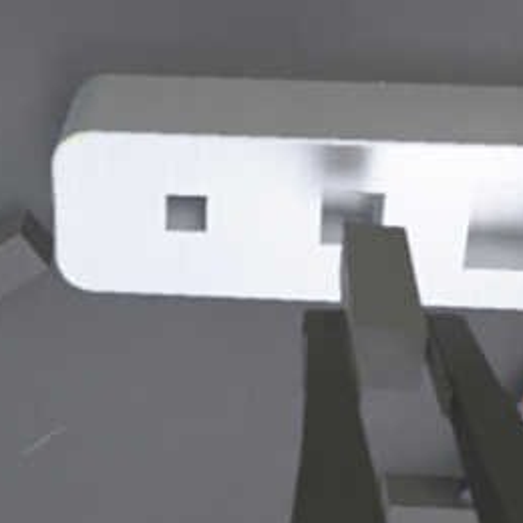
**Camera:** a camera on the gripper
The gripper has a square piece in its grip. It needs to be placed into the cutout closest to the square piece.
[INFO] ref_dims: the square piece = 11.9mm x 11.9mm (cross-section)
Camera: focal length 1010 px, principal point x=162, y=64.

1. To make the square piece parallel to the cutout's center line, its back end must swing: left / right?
Right

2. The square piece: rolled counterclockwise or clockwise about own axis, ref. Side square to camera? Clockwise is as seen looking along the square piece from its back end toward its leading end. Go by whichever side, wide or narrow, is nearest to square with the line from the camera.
Clockwise

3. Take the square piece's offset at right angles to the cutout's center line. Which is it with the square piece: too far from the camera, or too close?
Too close to the camera, 4.6 mm.

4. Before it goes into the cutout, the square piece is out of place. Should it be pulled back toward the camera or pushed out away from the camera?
Pushed out

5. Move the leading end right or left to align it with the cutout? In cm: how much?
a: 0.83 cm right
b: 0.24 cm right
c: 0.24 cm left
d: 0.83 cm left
c

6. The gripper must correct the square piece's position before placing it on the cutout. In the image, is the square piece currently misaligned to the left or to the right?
To the right
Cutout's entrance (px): x=352, y=219
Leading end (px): x=371, y=250
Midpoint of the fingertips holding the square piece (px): x=380, y=320
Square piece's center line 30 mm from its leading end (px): x=385, y=349
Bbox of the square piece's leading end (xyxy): [338, 221, 406, 279]
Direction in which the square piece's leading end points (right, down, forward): [0.12, -0.37, 0.92]
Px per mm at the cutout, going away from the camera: 4.1

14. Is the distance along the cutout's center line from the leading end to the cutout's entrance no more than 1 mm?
No
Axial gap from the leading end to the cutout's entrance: 2.04 cm
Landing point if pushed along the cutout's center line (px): x=359, y=198
